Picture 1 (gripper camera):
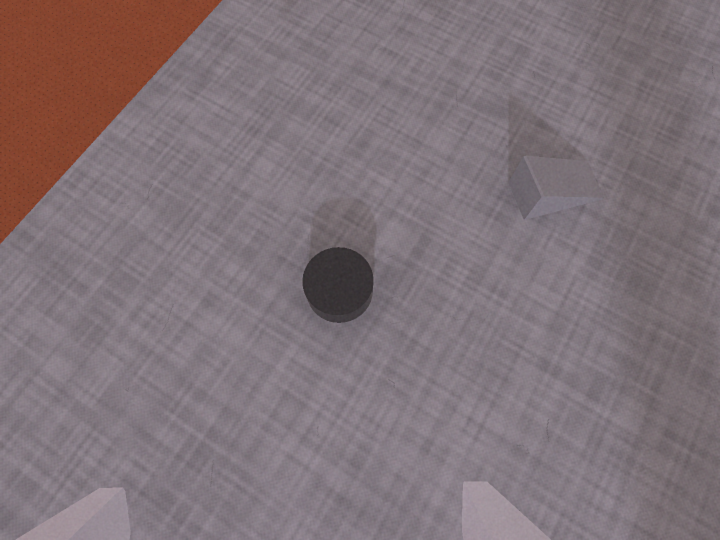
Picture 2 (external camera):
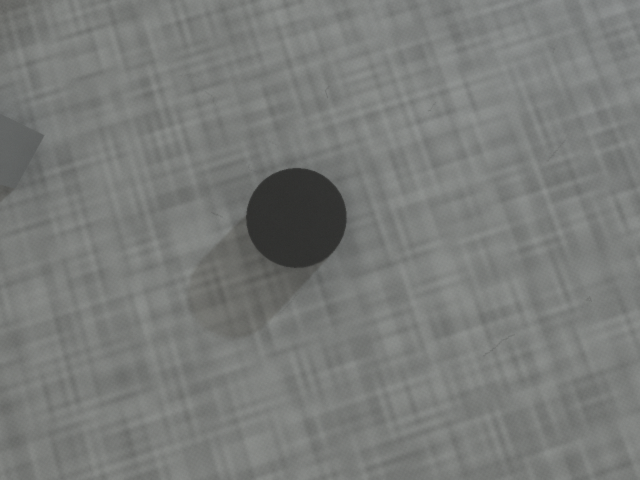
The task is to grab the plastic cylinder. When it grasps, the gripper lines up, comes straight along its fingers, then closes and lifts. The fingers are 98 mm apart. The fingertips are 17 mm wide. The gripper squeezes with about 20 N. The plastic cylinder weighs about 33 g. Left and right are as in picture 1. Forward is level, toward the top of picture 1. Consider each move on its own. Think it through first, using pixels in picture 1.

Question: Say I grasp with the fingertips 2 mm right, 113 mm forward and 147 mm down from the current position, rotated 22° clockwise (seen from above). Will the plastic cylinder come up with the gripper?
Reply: Open fingertips: (268, 259) and (406, 309)
Their height above the table: 14 mm
Way in: clear.
The fingers overlap it by 15 mm from their tips.
Width at the pads: 45 mm
Once gripped, the pads press on it head-on.
Weight: about 33 g
Center of mass: (338, 285)
The pads can hold that.
Answer: Yes

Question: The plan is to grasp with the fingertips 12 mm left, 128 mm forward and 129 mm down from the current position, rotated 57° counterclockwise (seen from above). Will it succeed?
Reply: Open fingertips: (266, 317) and (353, 194)
Their height above the table: 32 mm
Way in: clear.
Between the pads: nothing. They close 6 mm short of it.
Answer: No

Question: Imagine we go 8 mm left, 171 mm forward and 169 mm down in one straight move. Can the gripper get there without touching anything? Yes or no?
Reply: Path of the gripper's tip: (295, 508) to (324, 217)
Height above the table: 161 mm to -7 mm
After 226 mm, a finger hits the table at (248, 236).
Answer: No

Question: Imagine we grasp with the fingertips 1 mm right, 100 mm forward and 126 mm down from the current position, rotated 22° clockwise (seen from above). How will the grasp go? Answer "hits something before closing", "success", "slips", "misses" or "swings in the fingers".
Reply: Open fingertips: (258, 267) and (407, 323)
Their height above the table: 35 mm
Way in: clear.
Between the pads: nothing. They close 9 mm short of it.
Answer: misses
